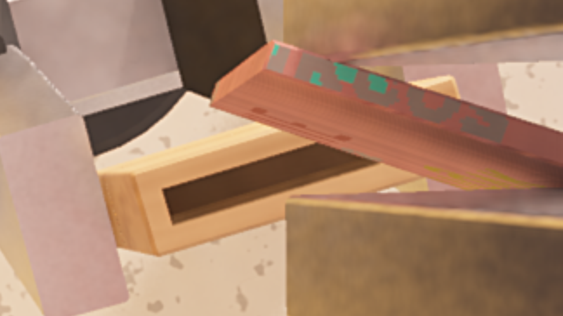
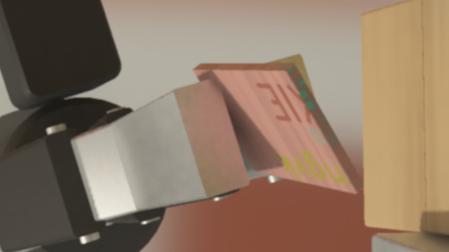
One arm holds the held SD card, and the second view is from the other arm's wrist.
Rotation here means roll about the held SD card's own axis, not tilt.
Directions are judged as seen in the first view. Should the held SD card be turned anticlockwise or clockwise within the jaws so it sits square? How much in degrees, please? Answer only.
20° anticlockwise
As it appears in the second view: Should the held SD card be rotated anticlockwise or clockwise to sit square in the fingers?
clockwise
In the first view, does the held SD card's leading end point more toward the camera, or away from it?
away
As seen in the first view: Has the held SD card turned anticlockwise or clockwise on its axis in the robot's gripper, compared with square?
clockwise
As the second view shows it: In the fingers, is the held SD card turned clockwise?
no
